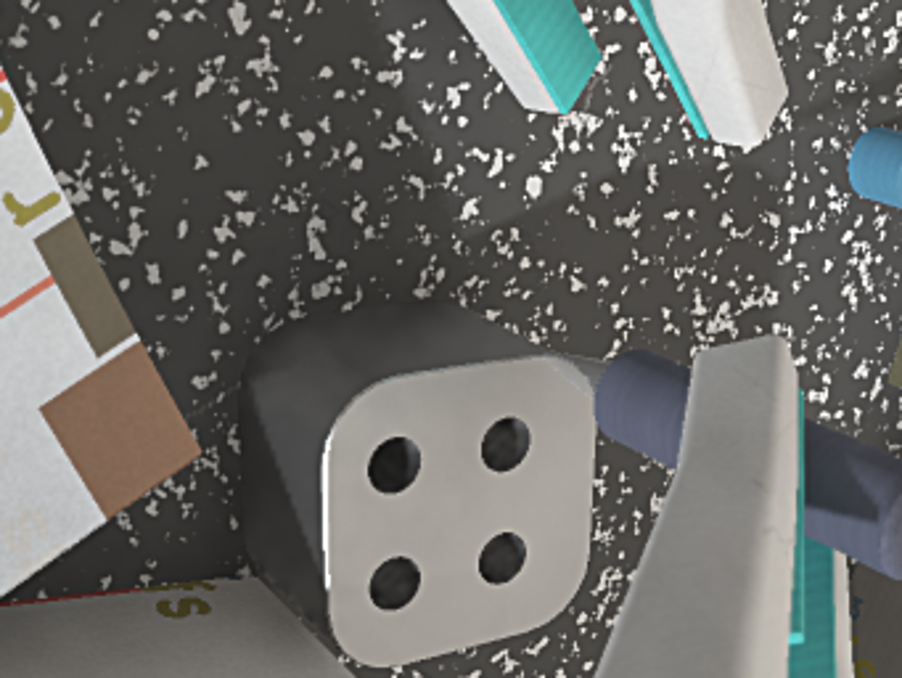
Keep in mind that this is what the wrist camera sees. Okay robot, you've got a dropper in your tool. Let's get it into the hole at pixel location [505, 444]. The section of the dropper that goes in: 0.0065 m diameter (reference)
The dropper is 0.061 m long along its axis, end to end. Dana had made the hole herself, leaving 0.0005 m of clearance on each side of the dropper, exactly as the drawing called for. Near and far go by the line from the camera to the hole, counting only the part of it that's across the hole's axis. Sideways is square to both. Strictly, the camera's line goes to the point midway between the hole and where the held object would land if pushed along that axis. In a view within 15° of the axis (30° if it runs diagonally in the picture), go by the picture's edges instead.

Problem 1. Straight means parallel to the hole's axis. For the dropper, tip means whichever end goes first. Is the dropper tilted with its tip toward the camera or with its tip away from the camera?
It's tilted 4° with its tip toward the camera.
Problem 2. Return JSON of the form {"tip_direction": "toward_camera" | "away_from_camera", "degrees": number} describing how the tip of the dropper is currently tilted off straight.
{"tip_direction": "toward_camera", "degrees": 4}
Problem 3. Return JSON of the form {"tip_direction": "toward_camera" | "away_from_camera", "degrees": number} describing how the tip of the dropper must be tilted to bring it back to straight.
{"tip_direction": "away_from_camera", "degrees": 4}
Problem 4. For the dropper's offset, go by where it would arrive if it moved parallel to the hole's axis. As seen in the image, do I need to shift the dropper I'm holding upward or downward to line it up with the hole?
downward
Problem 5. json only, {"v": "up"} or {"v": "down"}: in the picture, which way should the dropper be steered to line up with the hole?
{"v": "down"}
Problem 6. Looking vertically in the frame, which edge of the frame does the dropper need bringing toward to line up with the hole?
The bottom edge
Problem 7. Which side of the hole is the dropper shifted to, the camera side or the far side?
The camera side, 6.3 mm.
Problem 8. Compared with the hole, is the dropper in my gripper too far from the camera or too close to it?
It's too close to the camera.
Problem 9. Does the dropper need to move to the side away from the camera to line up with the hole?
Yes
